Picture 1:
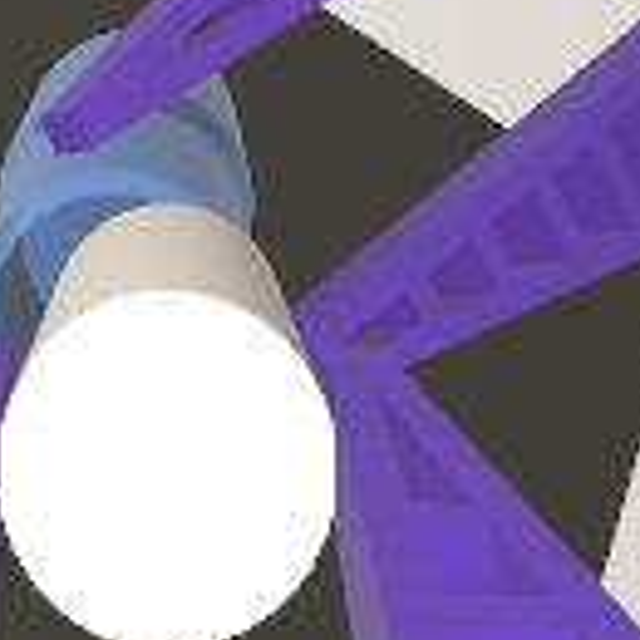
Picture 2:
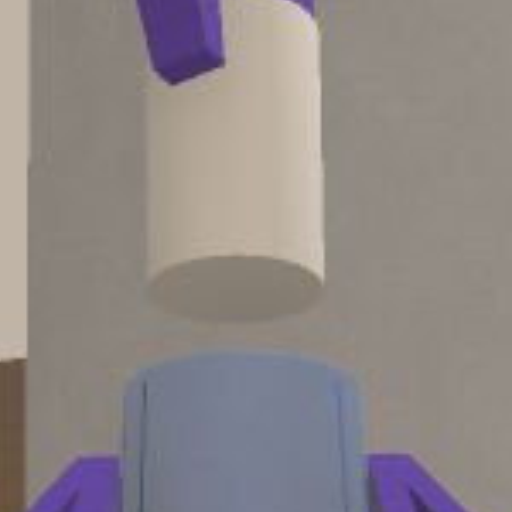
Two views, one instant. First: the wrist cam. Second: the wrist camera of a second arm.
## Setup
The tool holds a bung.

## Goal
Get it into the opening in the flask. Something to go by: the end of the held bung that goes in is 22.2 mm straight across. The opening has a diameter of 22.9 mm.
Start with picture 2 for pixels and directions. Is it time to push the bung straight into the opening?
No. Move the bung 0.5 mm to the right and 5.7 mm further from the camera. Then push it straight in.
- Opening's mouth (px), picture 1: (111, 319)
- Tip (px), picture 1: (167, 325)
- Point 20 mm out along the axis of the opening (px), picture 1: (103, 386)
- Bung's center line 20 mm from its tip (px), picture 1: (167, 397)
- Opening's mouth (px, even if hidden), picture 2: (241, 390)
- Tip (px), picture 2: (235, 291)
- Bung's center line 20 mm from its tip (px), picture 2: (233, 139)
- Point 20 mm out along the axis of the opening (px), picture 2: (238, 228)
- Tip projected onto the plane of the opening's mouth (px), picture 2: (236, 374)
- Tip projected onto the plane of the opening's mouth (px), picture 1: (168, 296)
